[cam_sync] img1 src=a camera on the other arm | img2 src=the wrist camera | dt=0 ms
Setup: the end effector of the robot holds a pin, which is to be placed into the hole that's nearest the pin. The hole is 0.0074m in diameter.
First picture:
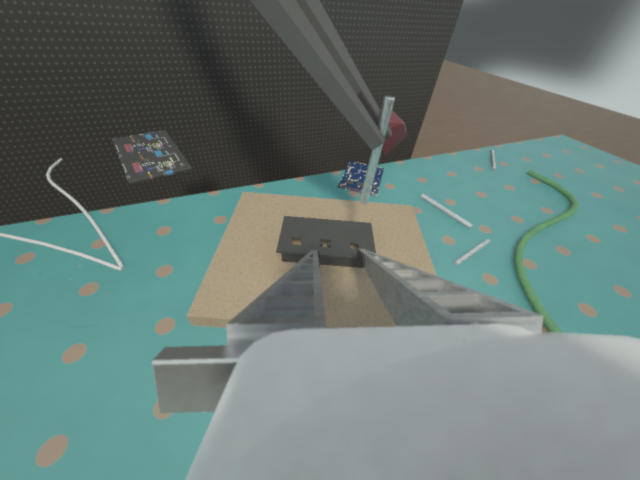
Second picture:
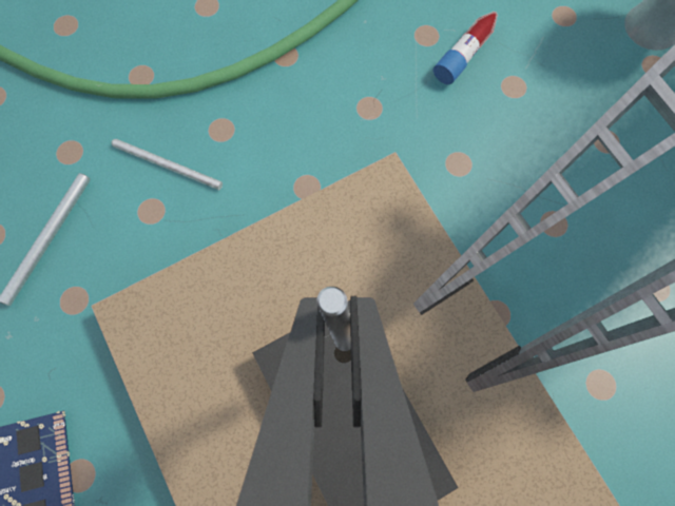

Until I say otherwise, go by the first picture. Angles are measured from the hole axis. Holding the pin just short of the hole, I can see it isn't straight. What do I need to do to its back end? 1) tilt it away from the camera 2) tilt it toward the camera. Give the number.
2
